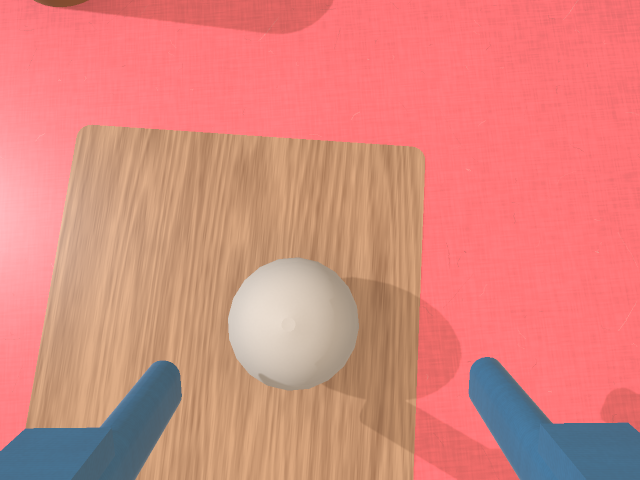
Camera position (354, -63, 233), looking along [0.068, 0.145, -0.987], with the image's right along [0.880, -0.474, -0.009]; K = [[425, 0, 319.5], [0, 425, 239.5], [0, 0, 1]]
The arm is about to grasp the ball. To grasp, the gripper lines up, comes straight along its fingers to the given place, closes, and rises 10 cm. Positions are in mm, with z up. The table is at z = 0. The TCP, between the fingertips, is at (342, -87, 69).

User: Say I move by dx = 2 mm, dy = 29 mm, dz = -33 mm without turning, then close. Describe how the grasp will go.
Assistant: It's held firmly, and lifts cleanly.
